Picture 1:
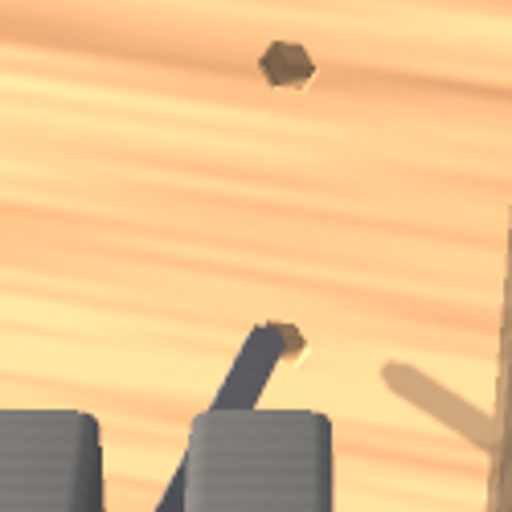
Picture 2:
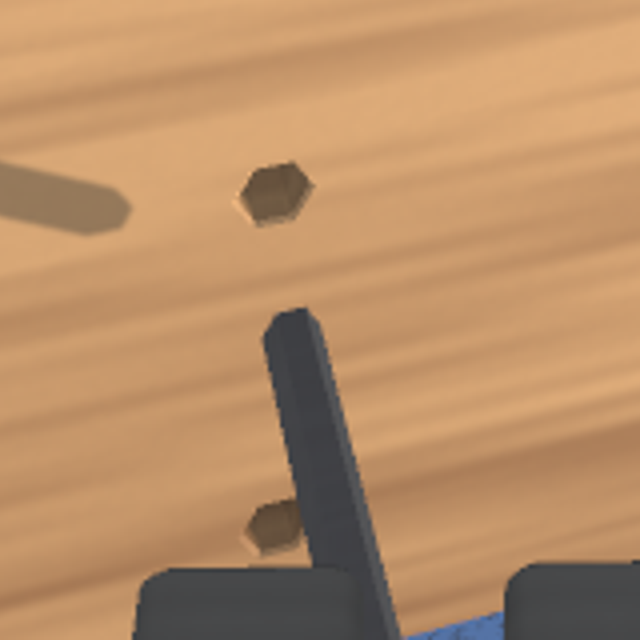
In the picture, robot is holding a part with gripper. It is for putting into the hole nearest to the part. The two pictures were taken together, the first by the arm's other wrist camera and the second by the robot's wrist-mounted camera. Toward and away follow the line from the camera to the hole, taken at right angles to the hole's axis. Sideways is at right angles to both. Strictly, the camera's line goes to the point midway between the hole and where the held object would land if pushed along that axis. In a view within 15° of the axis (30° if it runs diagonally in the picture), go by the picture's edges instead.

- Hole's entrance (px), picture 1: [282, 344]
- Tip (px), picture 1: [266, 340]
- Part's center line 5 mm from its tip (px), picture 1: [247, 377]
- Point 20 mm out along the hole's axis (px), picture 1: [204, 499]
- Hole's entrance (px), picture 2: [273, 195]
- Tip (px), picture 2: [290, 328]
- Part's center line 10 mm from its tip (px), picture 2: [332, 501]
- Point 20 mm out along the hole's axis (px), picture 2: [359, 536]
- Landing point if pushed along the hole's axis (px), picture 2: [271, 251]
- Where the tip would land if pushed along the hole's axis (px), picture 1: [285, 303]
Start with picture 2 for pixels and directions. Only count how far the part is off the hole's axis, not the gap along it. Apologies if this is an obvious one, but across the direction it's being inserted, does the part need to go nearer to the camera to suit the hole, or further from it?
nearer
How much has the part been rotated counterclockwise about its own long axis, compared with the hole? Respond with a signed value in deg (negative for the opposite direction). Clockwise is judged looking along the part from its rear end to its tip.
1
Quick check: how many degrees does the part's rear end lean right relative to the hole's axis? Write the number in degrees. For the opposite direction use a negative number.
0
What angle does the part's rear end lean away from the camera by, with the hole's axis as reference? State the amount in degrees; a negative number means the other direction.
0
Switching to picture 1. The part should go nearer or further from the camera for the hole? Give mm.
Further, 4 mm.
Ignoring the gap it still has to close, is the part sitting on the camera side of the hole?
Yes
